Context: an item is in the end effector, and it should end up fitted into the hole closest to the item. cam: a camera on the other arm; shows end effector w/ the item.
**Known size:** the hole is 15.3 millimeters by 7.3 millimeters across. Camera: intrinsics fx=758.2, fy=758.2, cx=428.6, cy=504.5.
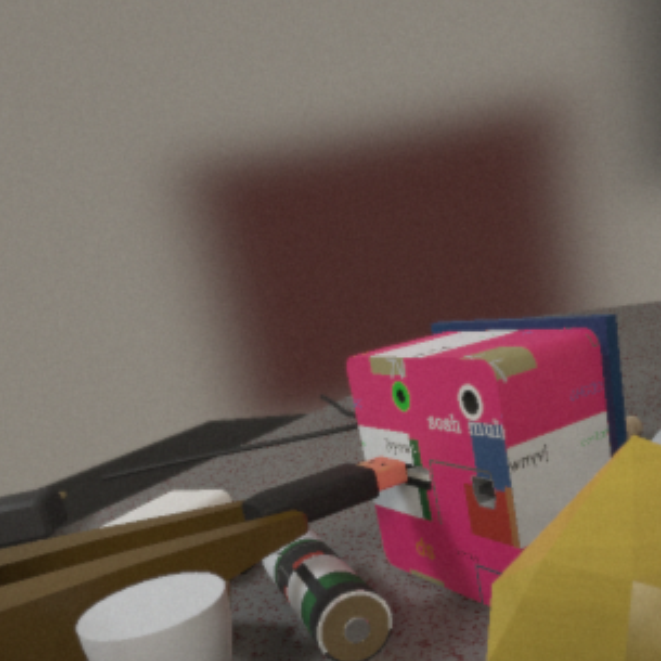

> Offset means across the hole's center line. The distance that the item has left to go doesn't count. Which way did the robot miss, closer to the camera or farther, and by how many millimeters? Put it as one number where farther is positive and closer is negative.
+5.9 mm
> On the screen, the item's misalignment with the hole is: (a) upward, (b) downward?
(a) upward
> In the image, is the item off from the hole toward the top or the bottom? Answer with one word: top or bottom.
top
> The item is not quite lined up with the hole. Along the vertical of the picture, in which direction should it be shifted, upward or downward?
Downward
